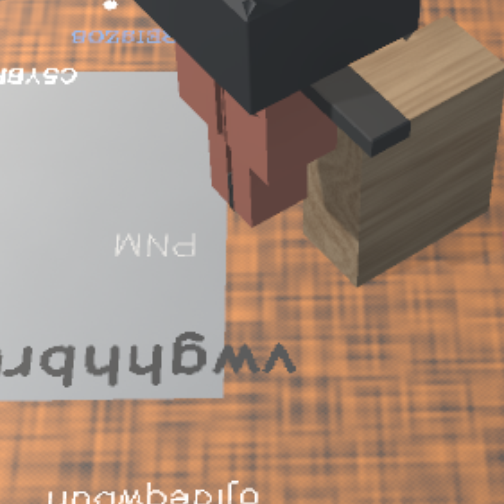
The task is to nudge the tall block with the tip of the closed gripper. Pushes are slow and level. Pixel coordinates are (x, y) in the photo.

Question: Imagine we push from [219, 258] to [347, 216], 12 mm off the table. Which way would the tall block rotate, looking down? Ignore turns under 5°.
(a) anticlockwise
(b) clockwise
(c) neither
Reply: c
